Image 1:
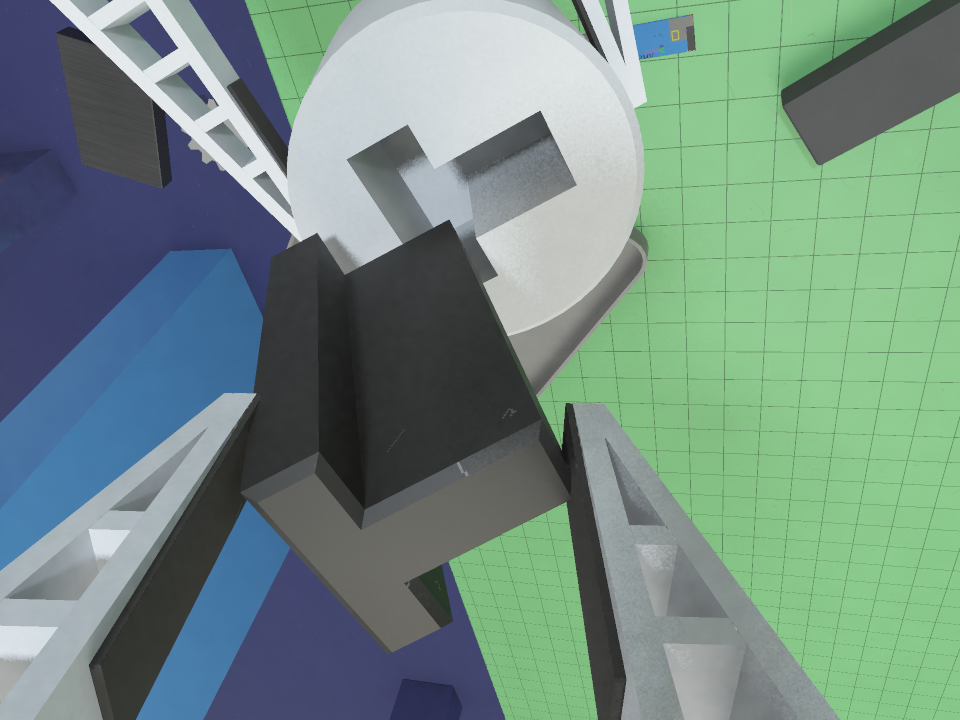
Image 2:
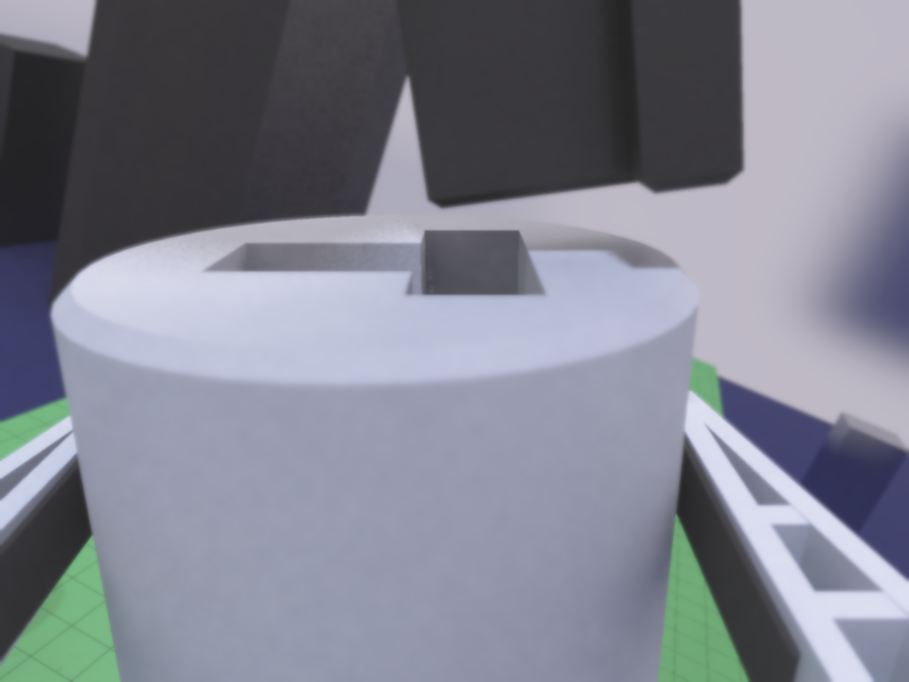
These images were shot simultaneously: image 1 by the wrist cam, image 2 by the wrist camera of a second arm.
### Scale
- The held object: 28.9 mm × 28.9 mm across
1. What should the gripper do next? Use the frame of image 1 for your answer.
Tilt the held object's rear end 7° to the left and 4° away from the viewer, pivoting on its leading end. Roll it 3° anticlockwise, as seen from its rear end. Shift the held object 15.6 mm to the right and 13.6 mm toward the viewer. Then push it straight in.
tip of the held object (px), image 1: (390, 283)
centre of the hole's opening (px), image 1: (476, 193)
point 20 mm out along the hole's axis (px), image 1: (484, 242)
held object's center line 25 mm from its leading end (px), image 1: (404, 351)
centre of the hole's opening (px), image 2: (377, 256)
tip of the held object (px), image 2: (565, 186)
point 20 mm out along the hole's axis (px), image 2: (369, 52)
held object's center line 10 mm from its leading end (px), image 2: (556, 89)
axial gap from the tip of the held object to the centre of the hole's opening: 6.8 mm
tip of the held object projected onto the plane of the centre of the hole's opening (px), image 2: (563, 248)
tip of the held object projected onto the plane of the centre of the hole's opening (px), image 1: (391, 265)
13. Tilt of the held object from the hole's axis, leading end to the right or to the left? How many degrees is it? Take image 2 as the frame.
8° right
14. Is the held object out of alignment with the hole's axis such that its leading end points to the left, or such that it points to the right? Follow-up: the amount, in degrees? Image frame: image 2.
8° right
